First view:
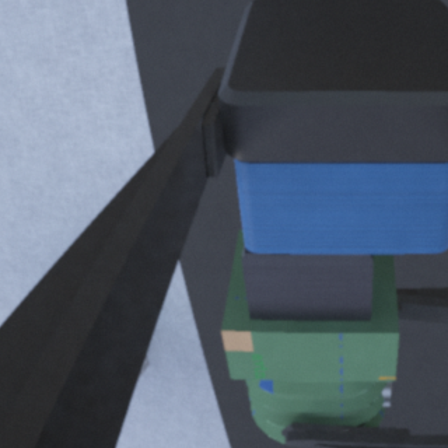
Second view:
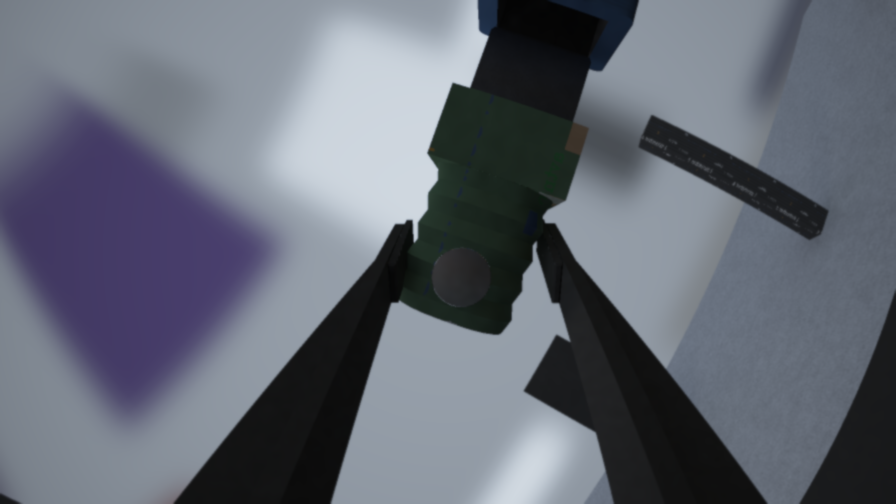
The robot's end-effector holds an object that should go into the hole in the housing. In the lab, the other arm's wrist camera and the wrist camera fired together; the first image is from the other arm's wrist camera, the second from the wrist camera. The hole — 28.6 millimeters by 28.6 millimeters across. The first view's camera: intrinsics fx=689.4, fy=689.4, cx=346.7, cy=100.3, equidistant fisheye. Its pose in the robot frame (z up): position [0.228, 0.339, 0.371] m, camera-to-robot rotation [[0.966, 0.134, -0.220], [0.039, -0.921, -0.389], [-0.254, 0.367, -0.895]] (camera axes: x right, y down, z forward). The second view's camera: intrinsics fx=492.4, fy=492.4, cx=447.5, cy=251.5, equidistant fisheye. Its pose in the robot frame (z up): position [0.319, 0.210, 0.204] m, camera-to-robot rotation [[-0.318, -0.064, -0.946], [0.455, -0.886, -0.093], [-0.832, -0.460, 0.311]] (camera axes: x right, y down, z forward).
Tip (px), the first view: (309, 213)
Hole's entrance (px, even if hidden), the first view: (347, 188)
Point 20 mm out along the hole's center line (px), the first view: (347, 256)
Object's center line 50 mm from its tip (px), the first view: (316, 353)
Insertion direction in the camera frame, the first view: [0.00, -0.85, -0.52]
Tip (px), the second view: (537, 58)
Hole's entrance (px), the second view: (547, 25)
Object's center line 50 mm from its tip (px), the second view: (481, 224)
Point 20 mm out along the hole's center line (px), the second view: (526, 89)
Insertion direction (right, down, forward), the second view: [0.32, -0.95, -0.05]
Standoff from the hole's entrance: 0.7 cm
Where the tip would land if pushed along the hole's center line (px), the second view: (544, 37)
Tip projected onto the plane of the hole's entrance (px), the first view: (308, 188)
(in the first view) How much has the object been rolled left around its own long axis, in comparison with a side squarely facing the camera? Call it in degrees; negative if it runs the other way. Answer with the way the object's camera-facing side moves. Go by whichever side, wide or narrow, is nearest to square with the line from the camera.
+4
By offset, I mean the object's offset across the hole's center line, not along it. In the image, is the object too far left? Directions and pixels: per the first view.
Yes
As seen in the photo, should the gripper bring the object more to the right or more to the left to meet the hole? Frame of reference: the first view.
It should bring it more to the right.
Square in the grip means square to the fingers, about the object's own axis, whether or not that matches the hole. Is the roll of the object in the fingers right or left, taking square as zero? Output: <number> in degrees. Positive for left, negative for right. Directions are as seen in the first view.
+1
